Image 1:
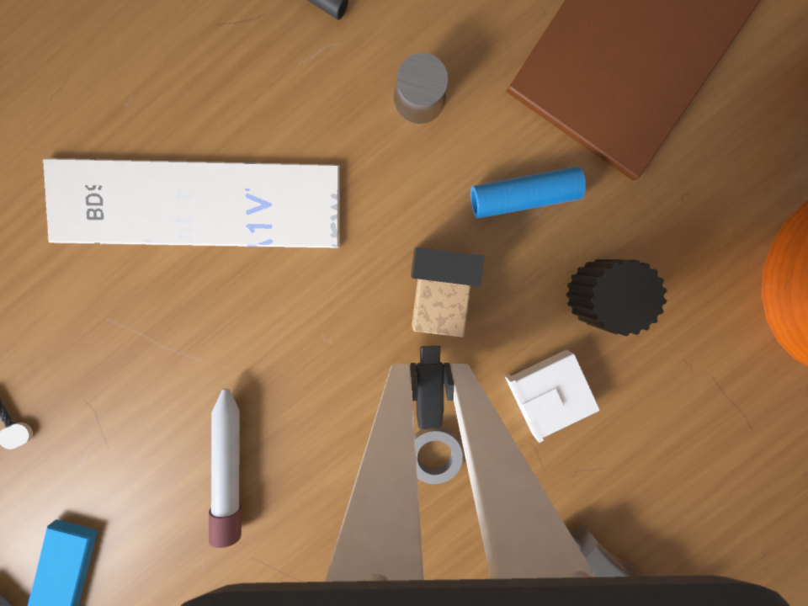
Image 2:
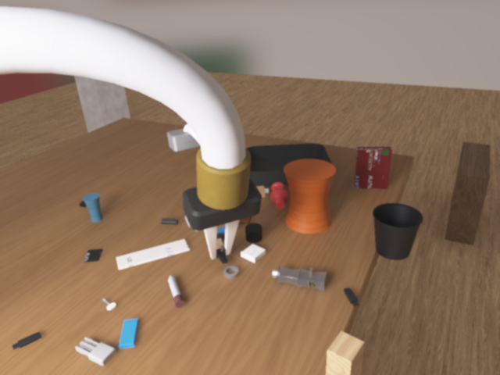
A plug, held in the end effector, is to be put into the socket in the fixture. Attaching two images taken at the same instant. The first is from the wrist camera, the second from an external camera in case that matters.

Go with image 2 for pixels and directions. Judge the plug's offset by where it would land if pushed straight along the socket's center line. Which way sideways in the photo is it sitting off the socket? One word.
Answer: left

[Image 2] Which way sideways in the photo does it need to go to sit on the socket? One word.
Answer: right

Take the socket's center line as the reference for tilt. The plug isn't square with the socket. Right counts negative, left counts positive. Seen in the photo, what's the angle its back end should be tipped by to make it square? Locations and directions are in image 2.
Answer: 7°

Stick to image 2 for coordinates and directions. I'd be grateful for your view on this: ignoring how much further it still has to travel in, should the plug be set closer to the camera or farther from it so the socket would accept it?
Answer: farther

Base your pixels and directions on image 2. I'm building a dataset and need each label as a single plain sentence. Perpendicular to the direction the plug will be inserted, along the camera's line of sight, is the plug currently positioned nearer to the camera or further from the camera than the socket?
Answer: It is positioned nearer to the camera.
